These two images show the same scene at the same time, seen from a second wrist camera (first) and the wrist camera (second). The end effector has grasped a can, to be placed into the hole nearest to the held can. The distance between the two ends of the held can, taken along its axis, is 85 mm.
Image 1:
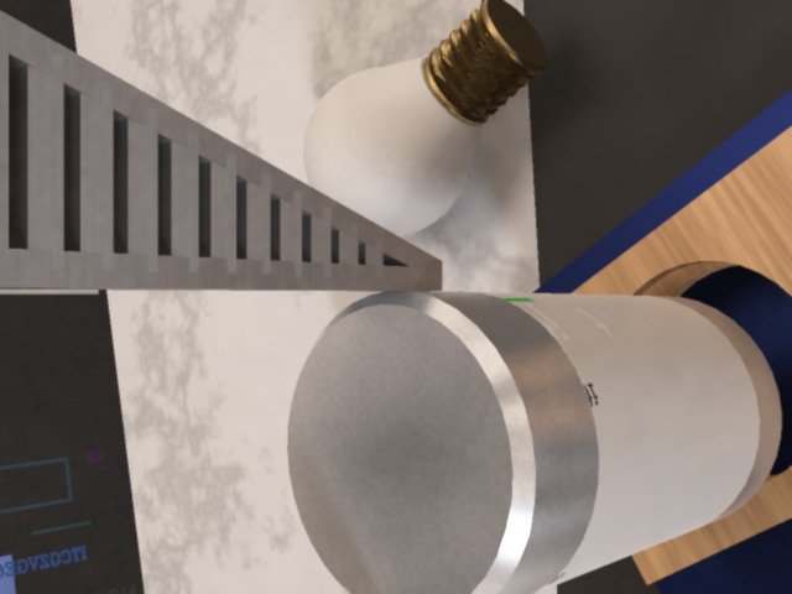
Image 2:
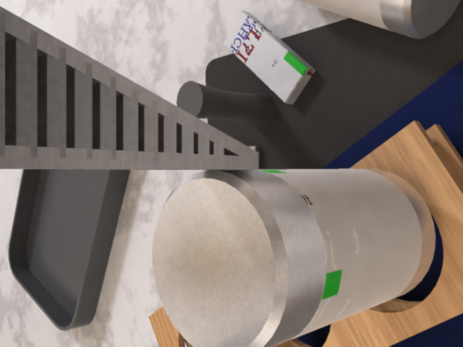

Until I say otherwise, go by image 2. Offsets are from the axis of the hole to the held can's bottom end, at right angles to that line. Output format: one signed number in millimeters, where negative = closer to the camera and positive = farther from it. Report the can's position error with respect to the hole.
-4.7
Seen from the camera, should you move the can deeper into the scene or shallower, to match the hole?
Deeper
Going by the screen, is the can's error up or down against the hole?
The error is up on the screen.
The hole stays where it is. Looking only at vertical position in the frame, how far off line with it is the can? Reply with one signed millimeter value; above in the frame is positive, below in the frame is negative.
+5.6 mm
